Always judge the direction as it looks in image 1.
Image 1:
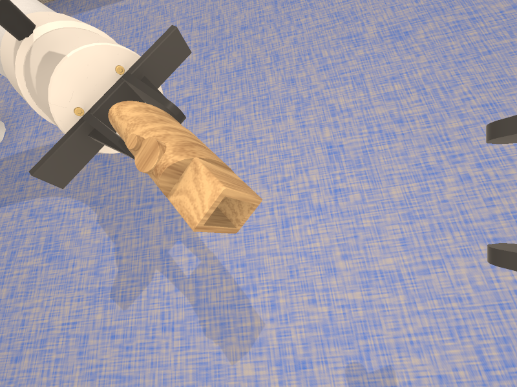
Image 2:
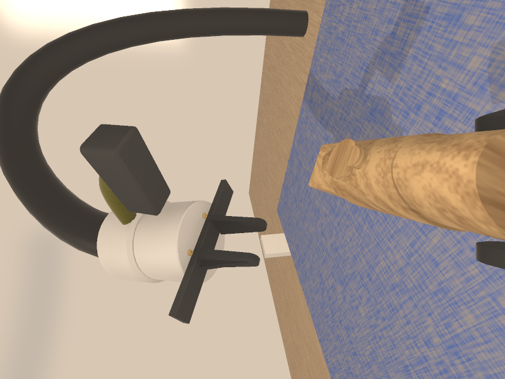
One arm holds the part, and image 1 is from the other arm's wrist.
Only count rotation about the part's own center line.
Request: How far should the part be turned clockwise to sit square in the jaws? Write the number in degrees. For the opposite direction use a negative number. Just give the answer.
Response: 17.2
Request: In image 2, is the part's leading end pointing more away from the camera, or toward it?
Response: away
